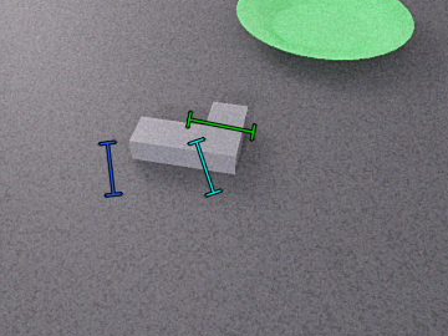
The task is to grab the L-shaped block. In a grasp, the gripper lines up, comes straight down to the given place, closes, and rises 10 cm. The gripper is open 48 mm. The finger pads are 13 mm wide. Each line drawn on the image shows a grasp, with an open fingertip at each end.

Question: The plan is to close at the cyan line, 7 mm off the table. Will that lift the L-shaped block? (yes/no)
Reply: no
